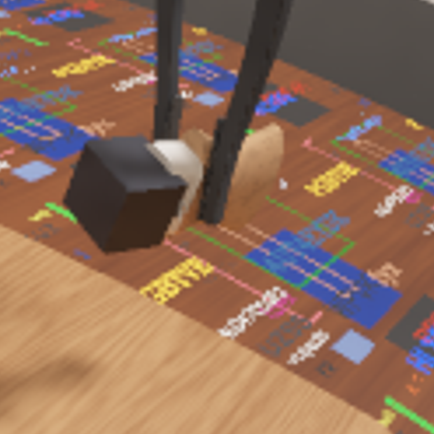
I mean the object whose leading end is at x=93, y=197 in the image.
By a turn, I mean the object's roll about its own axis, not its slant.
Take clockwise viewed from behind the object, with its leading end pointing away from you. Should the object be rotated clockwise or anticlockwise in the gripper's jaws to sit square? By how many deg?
17° clockwise

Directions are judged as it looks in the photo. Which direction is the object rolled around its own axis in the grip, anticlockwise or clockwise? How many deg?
17° clockwise

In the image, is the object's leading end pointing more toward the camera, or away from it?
Toward
